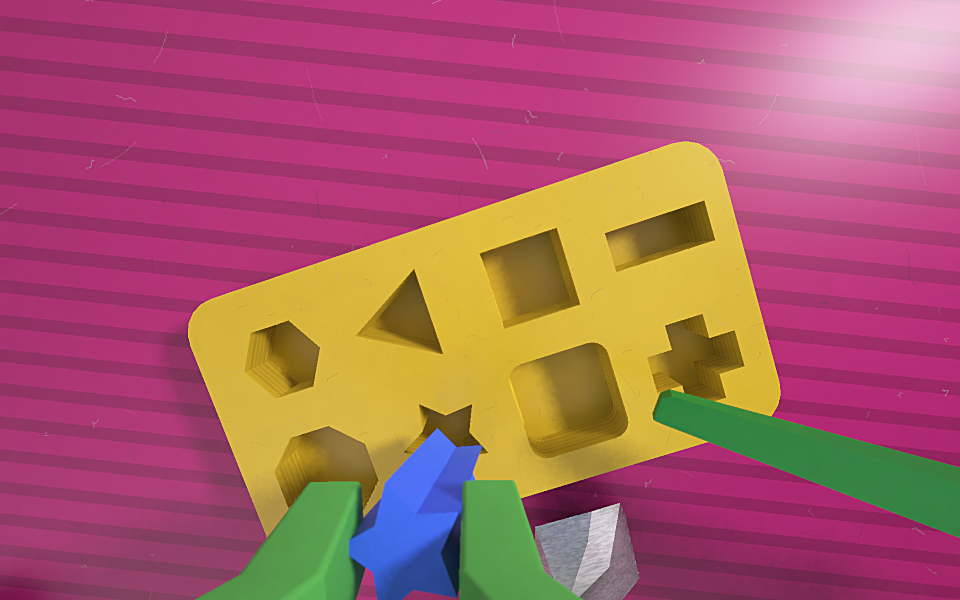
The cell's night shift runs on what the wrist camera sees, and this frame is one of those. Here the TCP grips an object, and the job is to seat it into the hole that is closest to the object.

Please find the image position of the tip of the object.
x=448, y=468
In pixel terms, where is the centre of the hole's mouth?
x=445, y=439
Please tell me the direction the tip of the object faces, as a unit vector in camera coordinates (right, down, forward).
[0.09, 0.10, 0.99]
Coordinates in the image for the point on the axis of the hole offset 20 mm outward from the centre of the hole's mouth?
x=437, y=475
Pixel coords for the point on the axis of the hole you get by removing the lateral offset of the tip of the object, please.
x=441, y=456
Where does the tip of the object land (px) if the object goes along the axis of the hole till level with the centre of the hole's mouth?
x=452, y=450
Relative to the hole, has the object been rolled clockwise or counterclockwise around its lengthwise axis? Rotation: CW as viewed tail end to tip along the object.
Clockwise
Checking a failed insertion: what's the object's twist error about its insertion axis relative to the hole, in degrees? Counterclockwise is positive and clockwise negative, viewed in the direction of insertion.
-18°
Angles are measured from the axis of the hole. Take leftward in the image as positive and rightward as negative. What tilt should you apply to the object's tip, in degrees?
7°
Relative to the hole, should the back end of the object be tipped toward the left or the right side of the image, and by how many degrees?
Toward the right side, 7 degrees
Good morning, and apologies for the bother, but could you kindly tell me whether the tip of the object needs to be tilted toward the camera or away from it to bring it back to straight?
Toward
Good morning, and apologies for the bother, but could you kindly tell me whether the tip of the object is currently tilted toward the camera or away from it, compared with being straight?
Away
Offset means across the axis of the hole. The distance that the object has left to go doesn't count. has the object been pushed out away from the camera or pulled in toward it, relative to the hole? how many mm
pushed out away from the camera, 2.9 mm
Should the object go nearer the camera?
Yes
